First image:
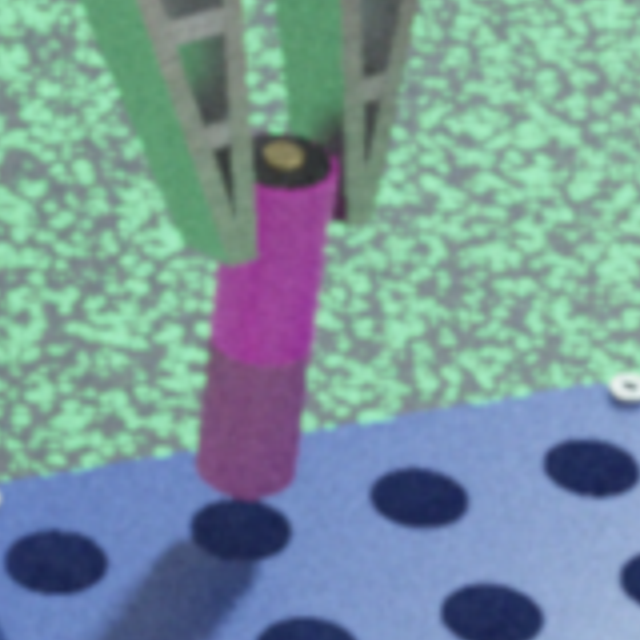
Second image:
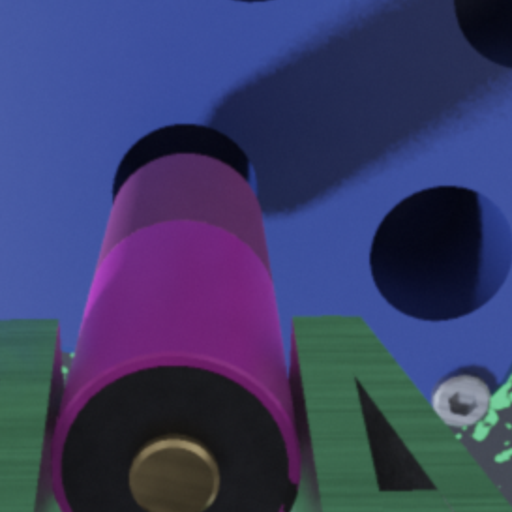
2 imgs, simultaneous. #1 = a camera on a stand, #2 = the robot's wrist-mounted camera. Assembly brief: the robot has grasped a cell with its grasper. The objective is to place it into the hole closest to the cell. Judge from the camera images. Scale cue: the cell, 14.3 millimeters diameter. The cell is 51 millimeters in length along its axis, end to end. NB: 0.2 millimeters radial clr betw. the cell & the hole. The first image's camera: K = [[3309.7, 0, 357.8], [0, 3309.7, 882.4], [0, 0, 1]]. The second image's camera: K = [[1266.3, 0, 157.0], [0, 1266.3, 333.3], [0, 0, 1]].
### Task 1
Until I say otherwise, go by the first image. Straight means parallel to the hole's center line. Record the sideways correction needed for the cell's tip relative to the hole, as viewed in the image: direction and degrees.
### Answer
Right, 2.4°
